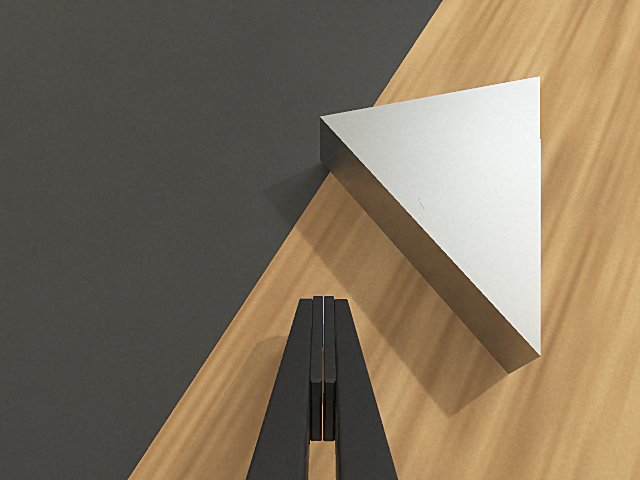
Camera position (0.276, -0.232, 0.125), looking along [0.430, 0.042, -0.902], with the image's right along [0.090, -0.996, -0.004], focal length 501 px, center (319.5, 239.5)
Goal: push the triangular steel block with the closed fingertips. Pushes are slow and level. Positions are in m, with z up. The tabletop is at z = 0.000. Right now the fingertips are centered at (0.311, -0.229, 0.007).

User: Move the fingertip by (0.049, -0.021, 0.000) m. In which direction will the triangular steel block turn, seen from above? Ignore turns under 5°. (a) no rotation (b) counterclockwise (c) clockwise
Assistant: c

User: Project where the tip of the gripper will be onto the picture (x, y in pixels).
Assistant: (413, 162)

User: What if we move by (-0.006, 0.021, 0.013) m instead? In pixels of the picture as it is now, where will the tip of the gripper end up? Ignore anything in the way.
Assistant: (225, 323)
